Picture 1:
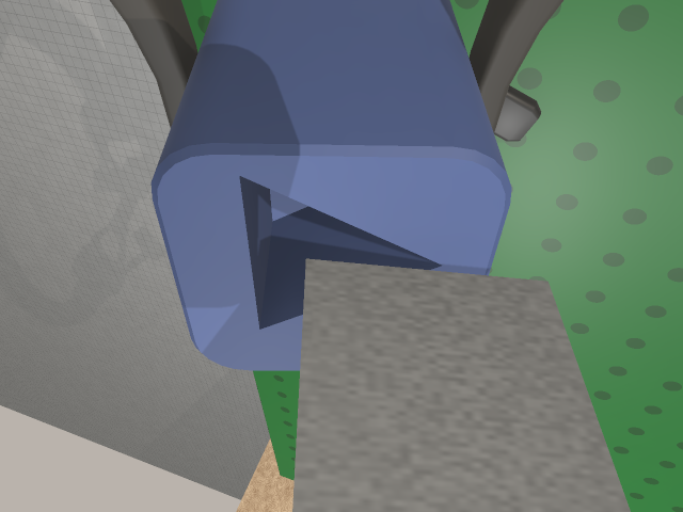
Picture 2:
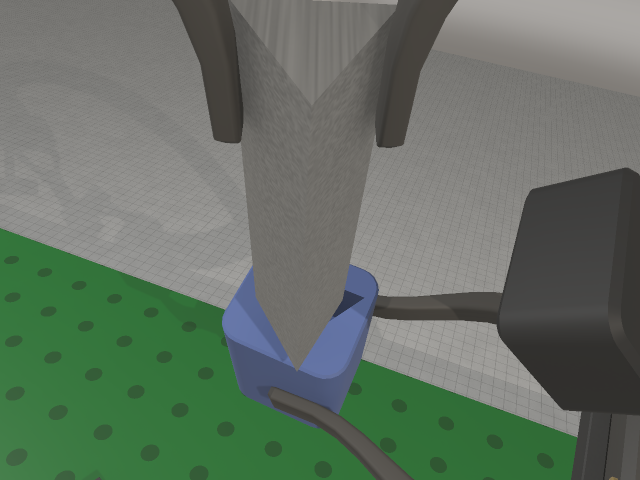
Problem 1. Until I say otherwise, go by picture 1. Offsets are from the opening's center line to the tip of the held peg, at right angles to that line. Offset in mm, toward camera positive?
-1.6 mm

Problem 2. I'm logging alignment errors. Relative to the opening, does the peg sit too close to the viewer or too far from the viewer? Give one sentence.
It sits too far from the viewer.

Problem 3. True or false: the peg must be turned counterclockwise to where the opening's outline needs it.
False

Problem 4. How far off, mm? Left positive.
-12.0 mm

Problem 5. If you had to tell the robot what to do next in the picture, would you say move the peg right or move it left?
I'd say move it left.
